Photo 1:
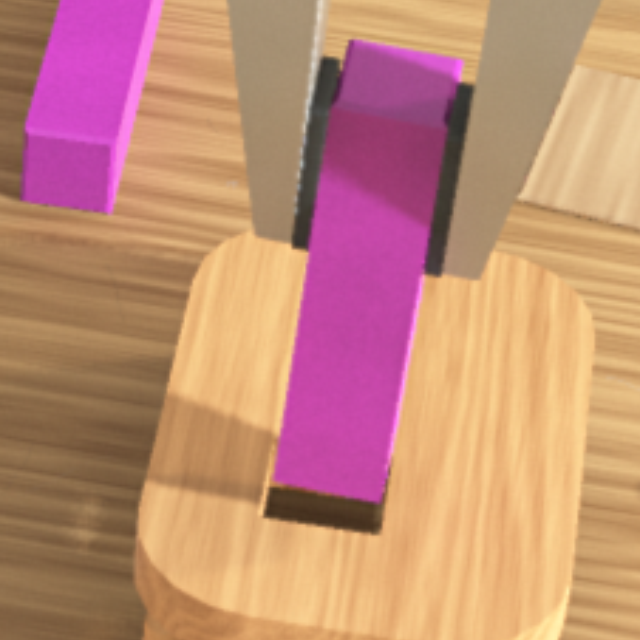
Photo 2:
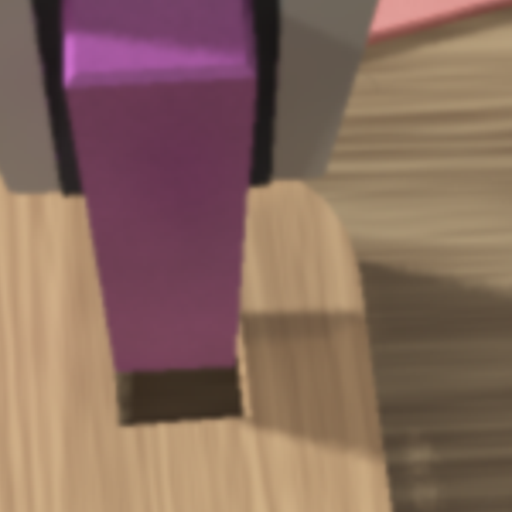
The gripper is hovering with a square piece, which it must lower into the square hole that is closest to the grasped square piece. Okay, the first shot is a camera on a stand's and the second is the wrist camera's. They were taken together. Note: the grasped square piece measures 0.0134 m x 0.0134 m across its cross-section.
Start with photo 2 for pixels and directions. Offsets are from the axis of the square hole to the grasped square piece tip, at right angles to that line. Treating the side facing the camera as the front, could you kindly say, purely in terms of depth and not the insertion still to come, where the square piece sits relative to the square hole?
Behind it
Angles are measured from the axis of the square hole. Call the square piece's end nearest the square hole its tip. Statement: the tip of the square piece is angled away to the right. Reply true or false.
true
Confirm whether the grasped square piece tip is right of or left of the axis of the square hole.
left
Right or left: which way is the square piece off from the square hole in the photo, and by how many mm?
Left, 1.0 mm
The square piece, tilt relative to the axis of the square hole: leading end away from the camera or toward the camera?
toward
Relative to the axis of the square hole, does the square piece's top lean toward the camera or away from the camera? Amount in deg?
away, 2°
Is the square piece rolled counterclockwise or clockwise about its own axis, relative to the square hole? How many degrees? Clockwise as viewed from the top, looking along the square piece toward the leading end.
clockwise, 2°
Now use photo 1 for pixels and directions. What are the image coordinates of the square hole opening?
(326, 486)
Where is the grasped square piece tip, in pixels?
(334, 460)
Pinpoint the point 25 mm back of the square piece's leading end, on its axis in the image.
(360, 307)
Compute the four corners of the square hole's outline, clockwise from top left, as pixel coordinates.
(273, 439), (393, 457), (380, 535), (258, 517)
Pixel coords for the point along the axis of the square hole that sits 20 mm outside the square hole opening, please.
(342, 363)
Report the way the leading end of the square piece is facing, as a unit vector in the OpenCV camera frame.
[-0.10, 0.77, 0.63]
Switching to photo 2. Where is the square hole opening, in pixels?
(179, 359)
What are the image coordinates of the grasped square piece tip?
(172, 315)
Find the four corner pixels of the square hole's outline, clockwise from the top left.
(109, 303), (237, 293), (250, 416), (118, 427)
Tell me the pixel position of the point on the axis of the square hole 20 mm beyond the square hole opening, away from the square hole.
(183, 296)
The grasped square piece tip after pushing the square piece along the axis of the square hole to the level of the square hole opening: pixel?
(171, 336)
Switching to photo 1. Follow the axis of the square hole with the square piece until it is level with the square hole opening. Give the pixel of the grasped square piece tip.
(328, 502)
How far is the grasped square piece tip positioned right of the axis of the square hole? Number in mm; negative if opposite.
0.6
